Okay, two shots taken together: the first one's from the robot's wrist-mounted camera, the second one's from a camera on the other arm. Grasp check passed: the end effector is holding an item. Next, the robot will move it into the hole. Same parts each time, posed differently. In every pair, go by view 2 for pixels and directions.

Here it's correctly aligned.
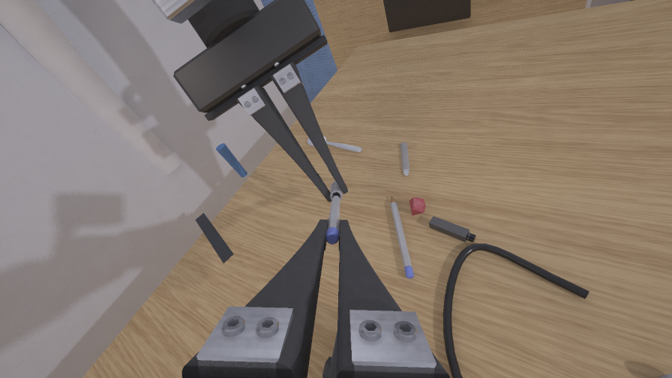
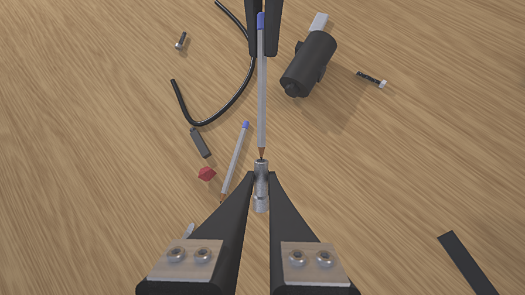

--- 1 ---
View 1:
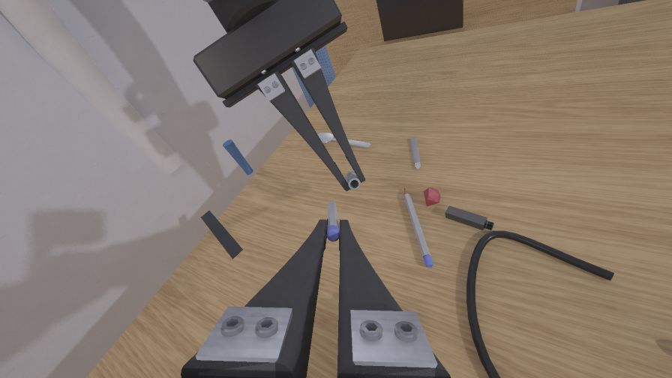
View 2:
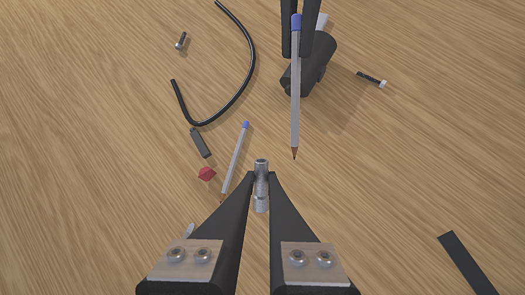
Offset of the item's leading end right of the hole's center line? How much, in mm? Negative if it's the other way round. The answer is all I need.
27
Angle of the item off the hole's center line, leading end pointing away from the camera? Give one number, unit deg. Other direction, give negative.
1.0
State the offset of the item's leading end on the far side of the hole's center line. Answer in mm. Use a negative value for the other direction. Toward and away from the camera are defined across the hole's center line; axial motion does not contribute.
5
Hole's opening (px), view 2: (261, 160)
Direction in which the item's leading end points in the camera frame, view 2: [0.03, 0.95, 0.31]

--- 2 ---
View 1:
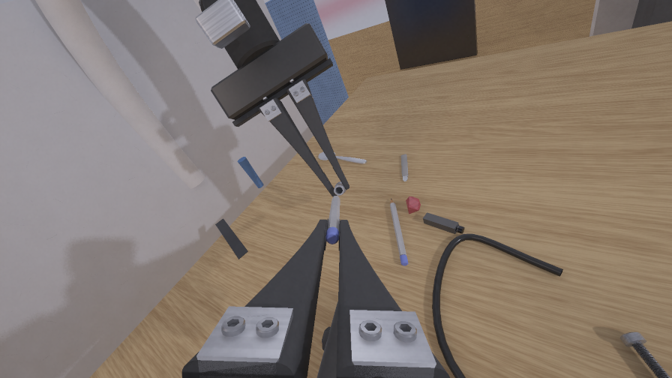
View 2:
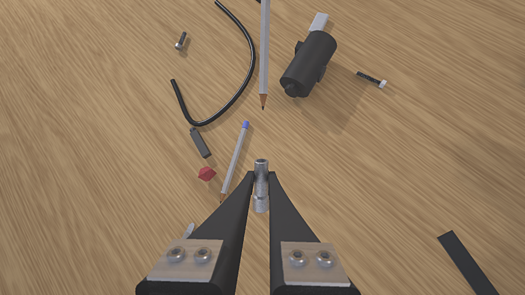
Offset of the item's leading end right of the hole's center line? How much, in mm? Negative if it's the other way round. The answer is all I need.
1
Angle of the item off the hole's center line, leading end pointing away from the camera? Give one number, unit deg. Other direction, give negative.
-7.4
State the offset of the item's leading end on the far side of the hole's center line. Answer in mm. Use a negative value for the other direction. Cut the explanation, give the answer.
1
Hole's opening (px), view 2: (261, 160)
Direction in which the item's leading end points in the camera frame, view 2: [-0.03, 0.99, 0.17]

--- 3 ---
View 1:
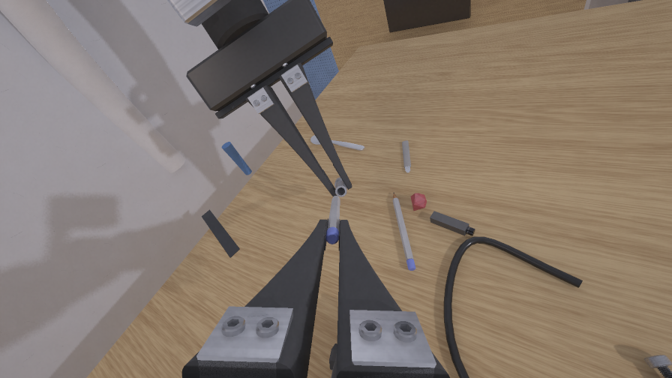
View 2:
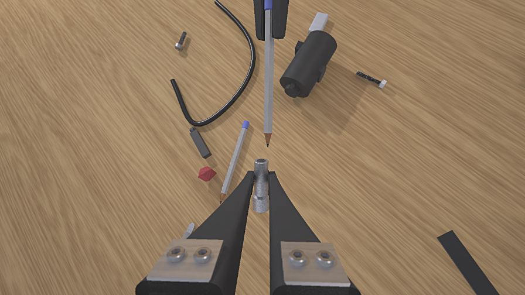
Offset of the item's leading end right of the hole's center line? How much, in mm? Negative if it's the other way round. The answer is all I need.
5
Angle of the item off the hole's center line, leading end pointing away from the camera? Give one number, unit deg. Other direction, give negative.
0.0
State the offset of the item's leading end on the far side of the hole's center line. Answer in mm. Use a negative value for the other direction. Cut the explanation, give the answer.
-1
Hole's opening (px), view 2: (261, 160)
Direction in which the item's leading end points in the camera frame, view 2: [-0.01, 0.96, 0.30]

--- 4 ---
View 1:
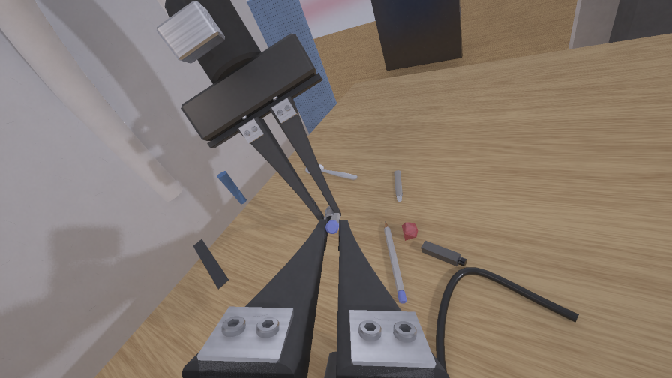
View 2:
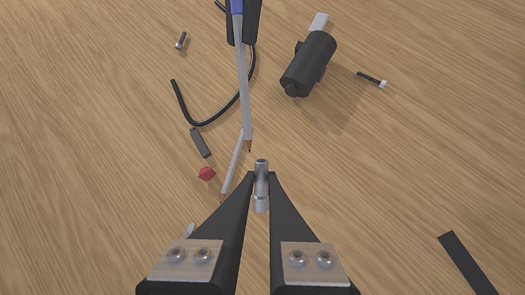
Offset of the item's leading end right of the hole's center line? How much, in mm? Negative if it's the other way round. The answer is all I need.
-9
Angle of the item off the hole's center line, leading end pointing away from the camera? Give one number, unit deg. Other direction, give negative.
6.2
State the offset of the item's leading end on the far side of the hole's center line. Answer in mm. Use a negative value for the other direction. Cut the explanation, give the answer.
-1
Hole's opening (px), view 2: (261, 160)
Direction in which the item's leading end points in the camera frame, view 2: [0.05, 0.92, 0.40]

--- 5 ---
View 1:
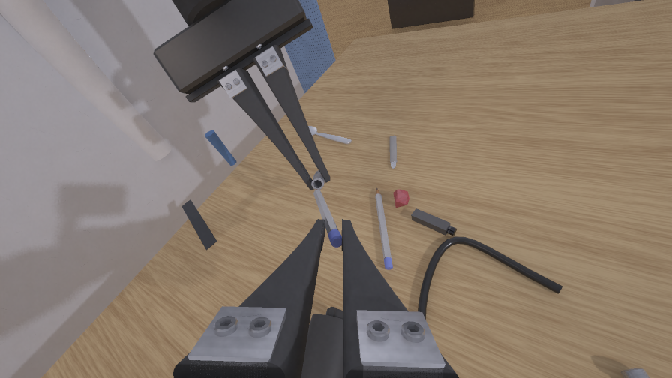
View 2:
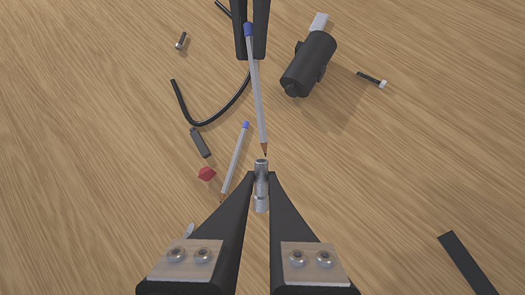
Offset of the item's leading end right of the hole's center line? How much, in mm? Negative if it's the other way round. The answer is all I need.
4
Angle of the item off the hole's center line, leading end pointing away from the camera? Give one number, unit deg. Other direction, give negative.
-10.1
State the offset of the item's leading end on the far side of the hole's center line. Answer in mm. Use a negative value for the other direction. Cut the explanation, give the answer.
3
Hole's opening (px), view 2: (261, 160)
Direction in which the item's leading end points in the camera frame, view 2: [0.13, 0.98, 0.12]
